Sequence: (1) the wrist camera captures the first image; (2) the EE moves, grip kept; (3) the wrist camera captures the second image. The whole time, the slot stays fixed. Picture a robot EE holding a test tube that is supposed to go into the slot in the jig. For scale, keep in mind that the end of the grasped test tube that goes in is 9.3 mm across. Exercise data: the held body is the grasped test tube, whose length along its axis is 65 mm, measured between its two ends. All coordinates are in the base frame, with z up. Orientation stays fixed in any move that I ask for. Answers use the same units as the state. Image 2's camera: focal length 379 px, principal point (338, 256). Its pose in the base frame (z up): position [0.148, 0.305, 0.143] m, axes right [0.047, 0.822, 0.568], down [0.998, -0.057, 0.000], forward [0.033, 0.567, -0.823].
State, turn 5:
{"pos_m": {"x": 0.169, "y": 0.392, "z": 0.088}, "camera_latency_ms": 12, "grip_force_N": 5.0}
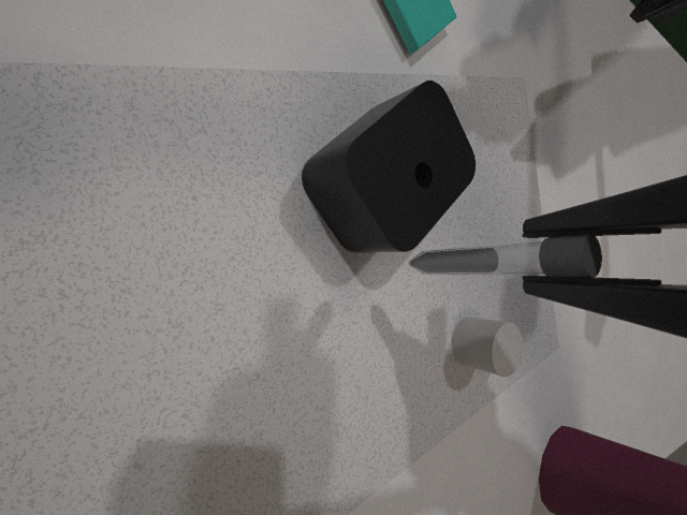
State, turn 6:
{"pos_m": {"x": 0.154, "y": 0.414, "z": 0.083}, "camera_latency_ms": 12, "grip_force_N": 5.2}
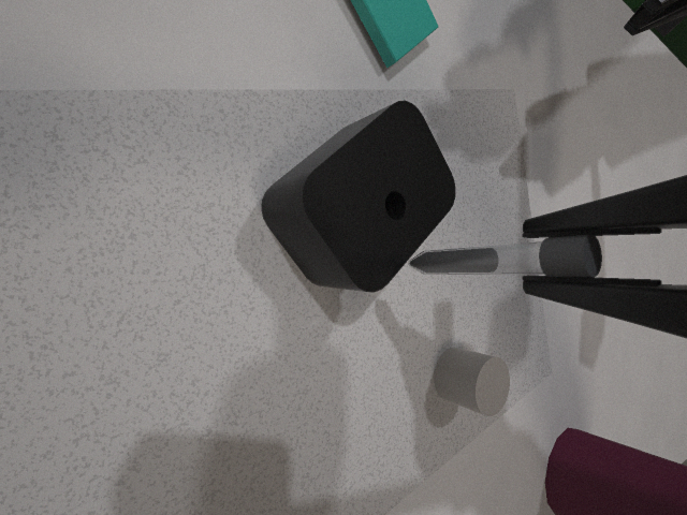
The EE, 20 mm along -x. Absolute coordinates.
{"x": 0.134, "y": 0.414, "z": 0.083}
